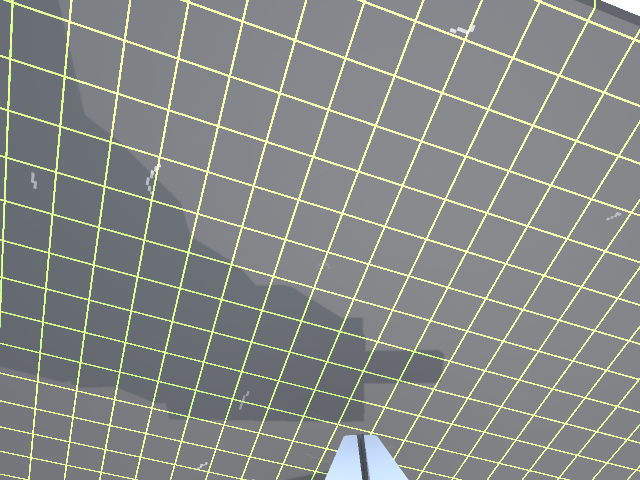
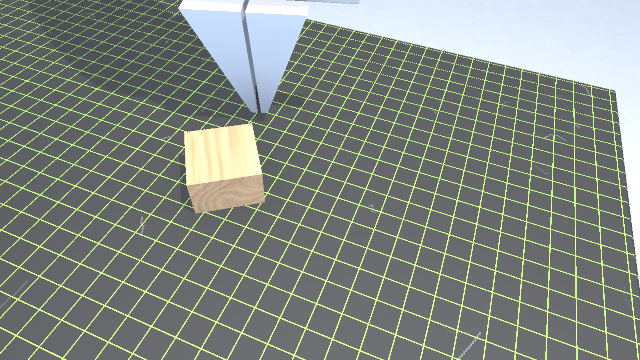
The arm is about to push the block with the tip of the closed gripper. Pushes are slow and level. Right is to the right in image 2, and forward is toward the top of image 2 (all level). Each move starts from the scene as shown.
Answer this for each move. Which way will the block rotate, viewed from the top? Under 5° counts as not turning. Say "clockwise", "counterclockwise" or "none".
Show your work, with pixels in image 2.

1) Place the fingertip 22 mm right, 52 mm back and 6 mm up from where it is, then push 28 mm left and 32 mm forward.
Center of mass: (224, 167)
Path: (296, 174) to (243, 126)
Looking along the push, its line passes 21 mm right of the center of mass.
Pushing on the right turns it counterclockwise.
Answer: counterclockwise

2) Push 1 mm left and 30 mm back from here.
Center of mass: (224, 167)
Path: (260, 110) to (251, 148)
Looking along the push, its line passes 10 mm left of the center of mass.
Pushing on the left turns it clockwise.
Answer: clockwise
